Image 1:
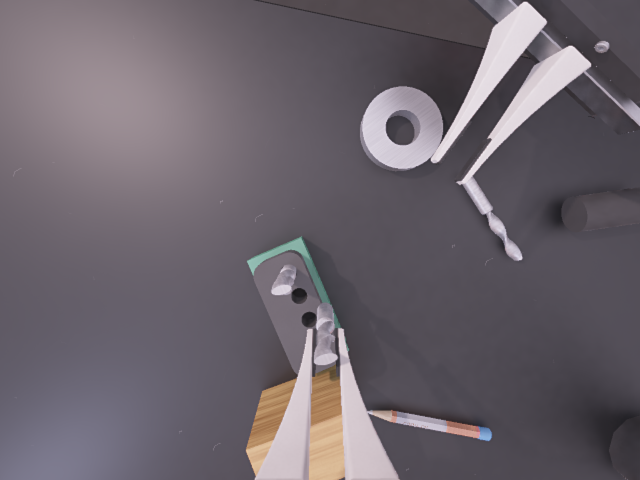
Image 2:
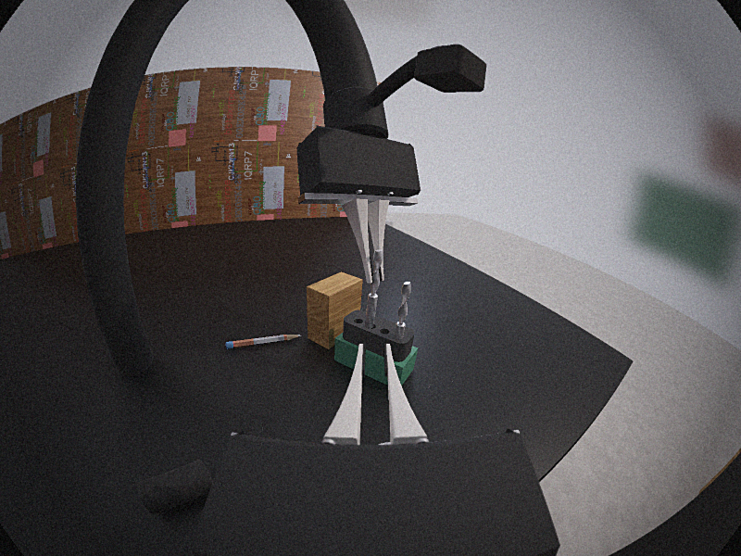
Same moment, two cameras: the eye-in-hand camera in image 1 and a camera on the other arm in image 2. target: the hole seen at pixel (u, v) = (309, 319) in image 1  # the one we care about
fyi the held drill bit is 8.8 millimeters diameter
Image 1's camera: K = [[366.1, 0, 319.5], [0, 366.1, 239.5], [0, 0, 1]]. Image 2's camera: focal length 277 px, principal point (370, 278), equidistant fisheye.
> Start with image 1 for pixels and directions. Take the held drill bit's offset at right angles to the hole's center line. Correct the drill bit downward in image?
Yes
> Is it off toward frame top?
Yes
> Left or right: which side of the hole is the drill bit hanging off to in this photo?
right
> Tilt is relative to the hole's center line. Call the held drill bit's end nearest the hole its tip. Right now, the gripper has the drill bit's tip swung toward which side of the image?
Right
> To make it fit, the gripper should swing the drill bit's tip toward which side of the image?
Left
